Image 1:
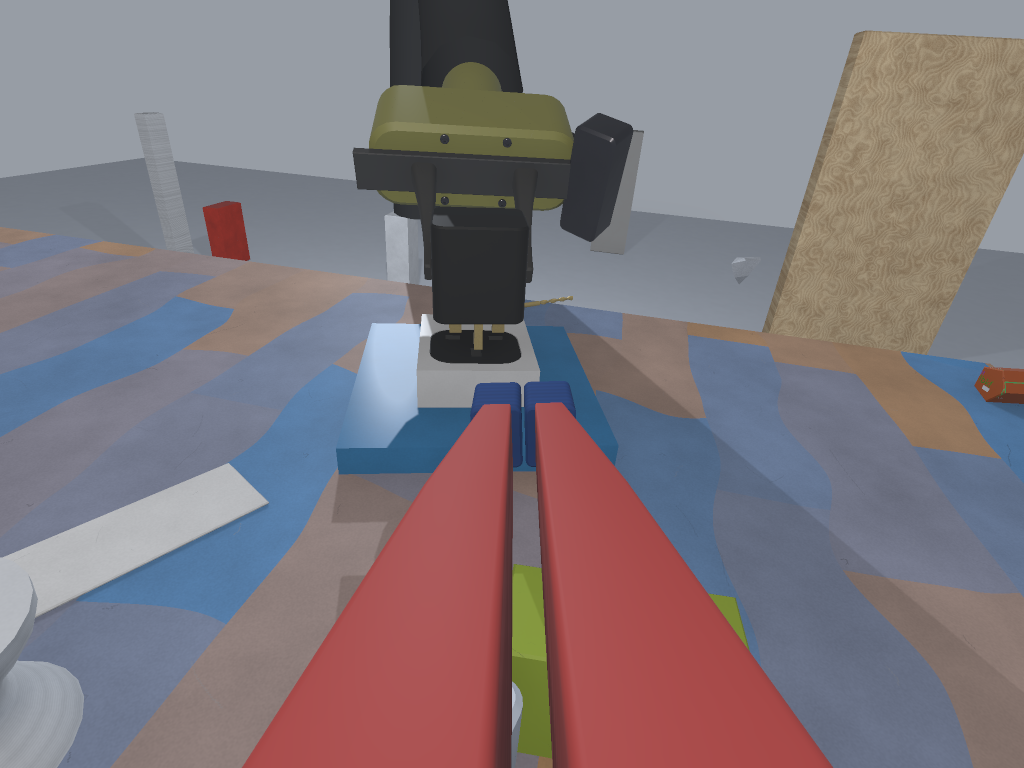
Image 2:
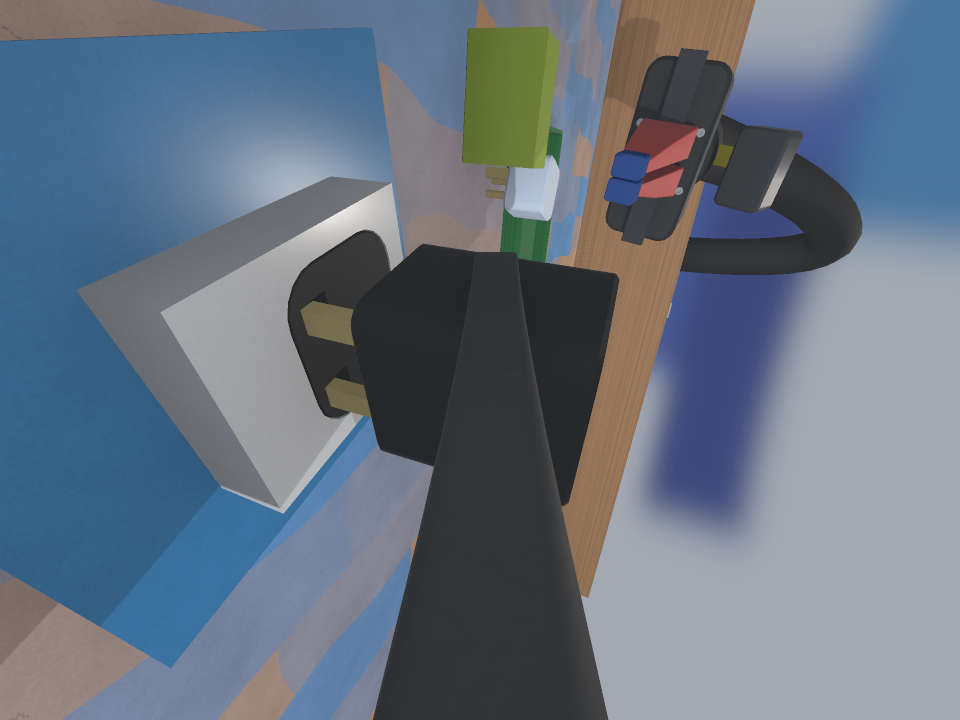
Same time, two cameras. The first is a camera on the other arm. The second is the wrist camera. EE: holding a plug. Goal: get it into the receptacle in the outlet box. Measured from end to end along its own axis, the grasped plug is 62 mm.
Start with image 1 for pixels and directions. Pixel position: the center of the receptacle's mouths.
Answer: (475, 345)
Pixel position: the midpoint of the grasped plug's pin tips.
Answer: (477, 339)
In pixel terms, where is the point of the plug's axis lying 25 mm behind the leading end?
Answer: (478, 293)
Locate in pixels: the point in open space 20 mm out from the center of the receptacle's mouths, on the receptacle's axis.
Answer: (476, 307)
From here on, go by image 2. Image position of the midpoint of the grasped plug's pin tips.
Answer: (344, 334)
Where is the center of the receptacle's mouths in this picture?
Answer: (356, 326)
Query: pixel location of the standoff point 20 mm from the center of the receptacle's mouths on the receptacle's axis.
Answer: (424, 342)
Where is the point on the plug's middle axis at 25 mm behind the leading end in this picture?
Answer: (435, 356)
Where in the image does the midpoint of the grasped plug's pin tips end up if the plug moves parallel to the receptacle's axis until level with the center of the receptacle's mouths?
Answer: (342, 334)
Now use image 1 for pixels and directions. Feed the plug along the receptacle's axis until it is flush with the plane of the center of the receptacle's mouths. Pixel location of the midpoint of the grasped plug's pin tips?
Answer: (477, 340)
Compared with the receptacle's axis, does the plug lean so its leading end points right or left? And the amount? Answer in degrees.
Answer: 1 deg right
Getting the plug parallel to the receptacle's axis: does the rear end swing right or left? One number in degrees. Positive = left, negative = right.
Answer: -1
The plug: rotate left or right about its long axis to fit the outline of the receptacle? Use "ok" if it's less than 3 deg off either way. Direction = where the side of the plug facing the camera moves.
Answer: ok
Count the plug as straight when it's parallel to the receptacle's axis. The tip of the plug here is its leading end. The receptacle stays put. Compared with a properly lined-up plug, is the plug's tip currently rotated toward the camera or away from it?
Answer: The tip is rotated 2° away from the camera.
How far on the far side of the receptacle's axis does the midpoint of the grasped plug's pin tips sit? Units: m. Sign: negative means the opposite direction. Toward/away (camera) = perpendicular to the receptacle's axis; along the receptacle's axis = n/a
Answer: 0.0055
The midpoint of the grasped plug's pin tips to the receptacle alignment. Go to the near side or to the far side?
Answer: near side
